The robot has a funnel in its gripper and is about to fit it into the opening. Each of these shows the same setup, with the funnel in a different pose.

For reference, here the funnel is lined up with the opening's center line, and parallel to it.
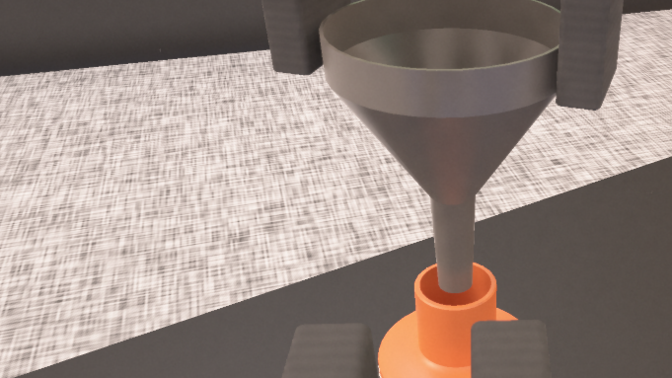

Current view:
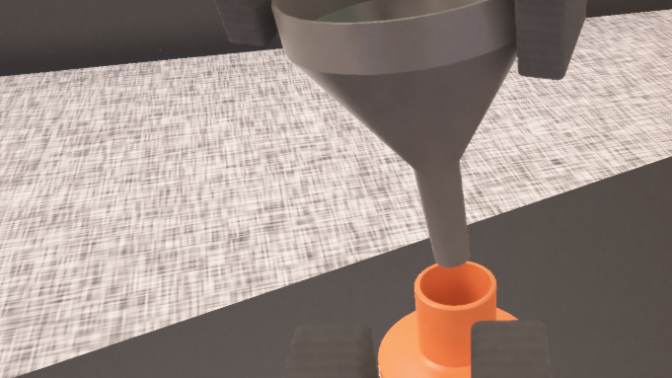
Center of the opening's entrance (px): (455, 283)

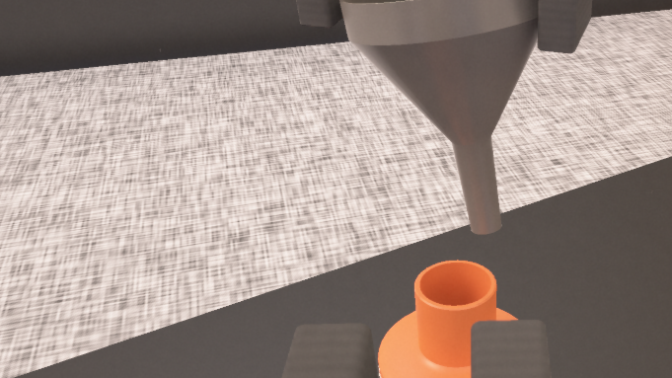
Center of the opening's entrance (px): (455, 283)

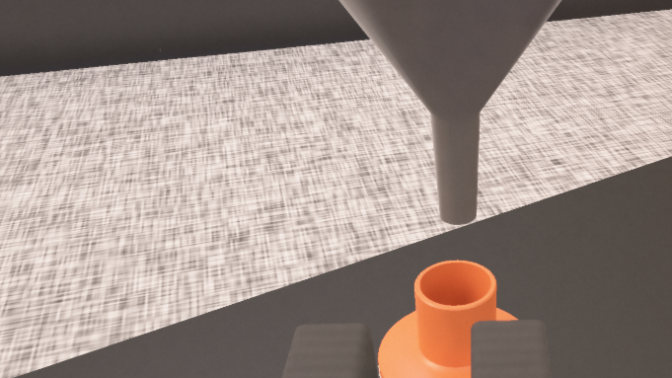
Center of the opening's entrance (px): (455, 283)

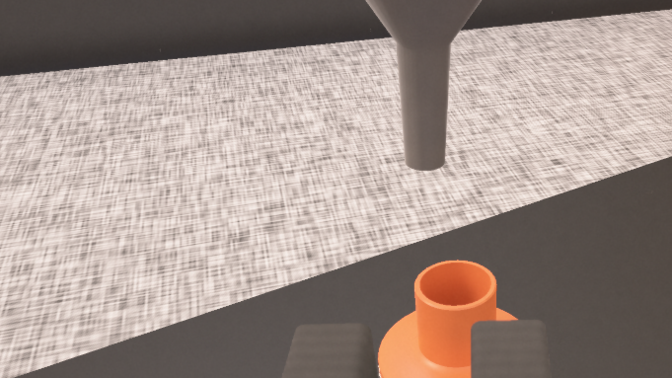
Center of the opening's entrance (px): (455, 283)

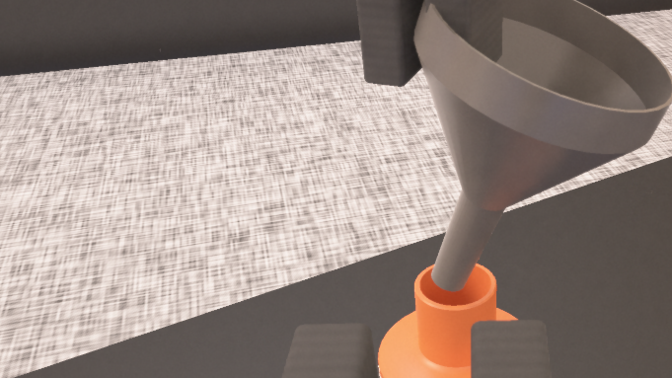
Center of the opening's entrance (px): (455, 283)

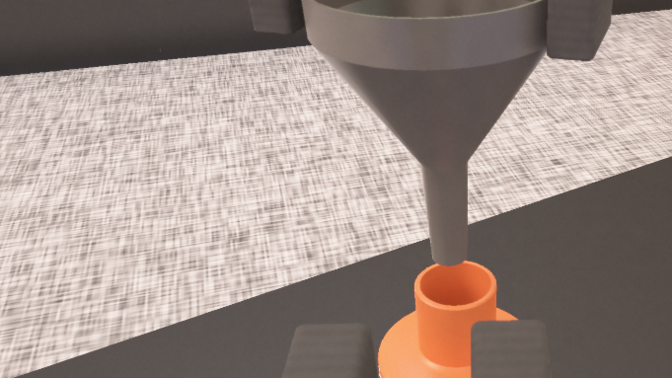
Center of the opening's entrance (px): (455, 283)

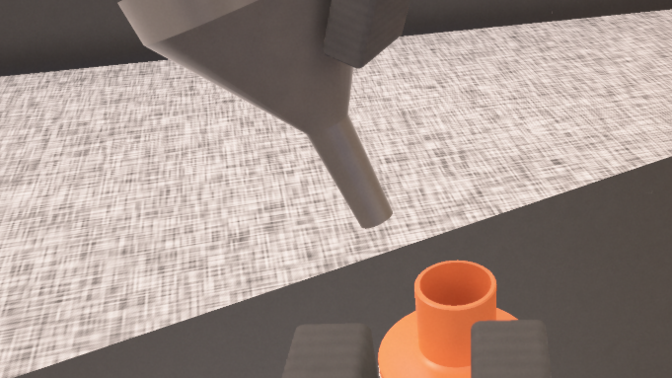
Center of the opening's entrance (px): (455, 283)
